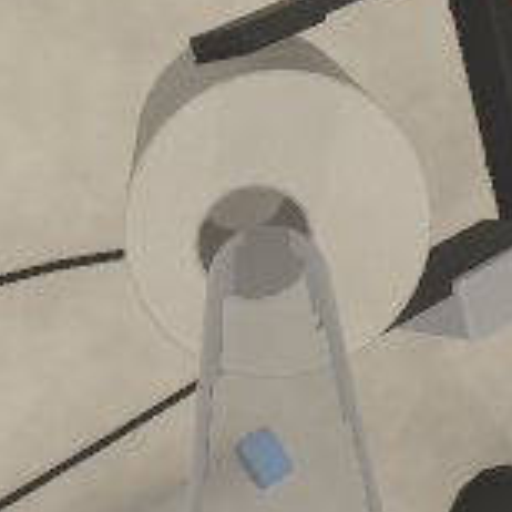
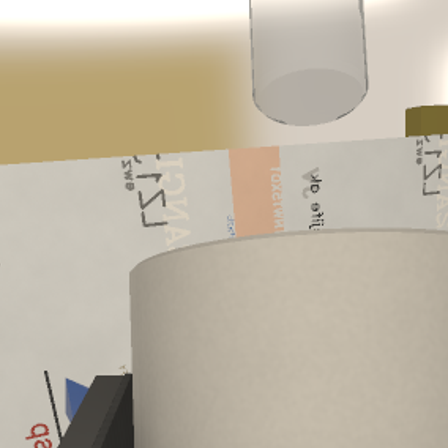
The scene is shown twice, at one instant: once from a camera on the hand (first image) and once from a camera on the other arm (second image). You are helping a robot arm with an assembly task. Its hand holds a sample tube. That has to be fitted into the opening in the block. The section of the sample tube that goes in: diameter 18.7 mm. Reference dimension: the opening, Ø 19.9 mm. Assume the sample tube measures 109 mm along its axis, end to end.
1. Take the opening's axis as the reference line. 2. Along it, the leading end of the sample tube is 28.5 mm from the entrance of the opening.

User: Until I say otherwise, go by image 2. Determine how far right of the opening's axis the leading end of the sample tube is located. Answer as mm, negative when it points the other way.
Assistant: +2
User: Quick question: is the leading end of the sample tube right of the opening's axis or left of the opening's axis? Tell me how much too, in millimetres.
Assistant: Right, 2 mm
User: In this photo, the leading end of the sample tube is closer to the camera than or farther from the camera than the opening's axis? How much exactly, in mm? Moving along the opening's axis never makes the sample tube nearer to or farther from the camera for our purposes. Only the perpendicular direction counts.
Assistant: Closer, 1 mm
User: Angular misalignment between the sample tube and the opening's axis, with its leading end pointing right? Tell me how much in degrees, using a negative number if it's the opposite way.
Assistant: 0
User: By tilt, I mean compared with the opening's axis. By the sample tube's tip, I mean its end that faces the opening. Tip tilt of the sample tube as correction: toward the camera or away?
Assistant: As correction, the tip should be tilted 3° away from the camera.
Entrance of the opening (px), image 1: (255, 245)
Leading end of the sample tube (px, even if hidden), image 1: (268, 284)
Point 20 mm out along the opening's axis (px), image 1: (263, 280)
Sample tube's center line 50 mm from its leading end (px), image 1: (277, 428)
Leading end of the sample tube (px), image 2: (310, 100)
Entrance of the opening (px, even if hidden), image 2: (306, 275)
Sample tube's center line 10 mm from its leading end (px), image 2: (307, 42)
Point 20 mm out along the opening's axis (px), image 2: (301, 153)
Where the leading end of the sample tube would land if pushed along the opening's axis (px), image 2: (318, 274)
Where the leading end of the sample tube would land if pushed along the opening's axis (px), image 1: (255, 235)
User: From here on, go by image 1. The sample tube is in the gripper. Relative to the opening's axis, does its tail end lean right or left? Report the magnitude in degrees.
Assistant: Left, 3 deg
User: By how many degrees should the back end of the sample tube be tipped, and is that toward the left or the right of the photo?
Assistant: 3°, toward the right.
